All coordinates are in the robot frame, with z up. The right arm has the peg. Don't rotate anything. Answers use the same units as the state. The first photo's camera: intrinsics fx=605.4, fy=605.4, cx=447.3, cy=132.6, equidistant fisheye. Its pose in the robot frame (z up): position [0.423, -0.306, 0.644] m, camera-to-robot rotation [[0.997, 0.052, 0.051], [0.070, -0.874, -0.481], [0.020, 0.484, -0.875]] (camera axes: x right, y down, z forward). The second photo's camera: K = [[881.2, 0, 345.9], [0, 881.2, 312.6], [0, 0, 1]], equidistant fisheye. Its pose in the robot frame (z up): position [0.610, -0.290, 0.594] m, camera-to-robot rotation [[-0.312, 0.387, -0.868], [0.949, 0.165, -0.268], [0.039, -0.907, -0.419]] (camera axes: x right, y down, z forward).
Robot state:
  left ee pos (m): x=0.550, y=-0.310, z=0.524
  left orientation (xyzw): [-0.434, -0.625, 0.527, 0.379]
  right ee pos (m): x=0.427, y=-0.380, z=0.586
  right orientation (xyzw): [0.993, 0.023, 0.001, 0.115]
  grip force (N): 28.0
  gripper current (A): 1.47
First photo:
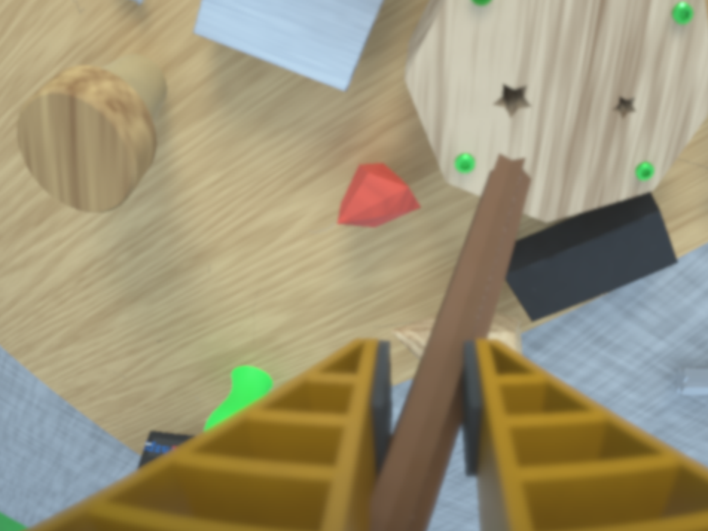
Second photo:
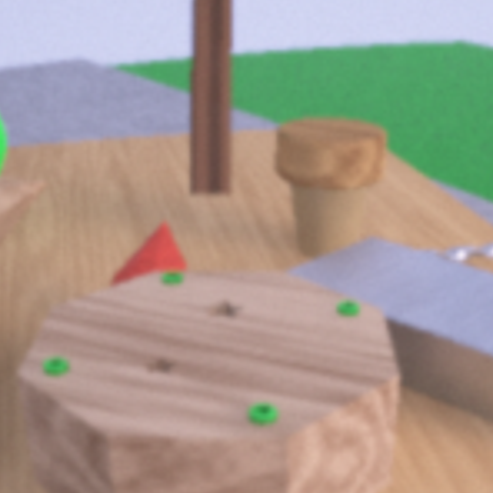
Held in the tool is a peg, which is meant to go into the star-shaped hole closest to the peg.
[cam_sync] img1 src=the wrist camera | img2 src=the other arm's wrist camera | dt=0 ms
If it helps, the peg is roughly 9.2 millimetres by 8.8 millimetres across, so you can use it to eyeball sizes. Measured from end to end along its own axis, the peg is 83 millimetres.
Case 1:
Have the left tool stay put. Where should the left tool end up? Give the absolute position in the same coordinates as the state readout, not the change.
x=0.550, y=-0.310, z=0.524

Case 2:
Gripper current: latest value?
1.47 A
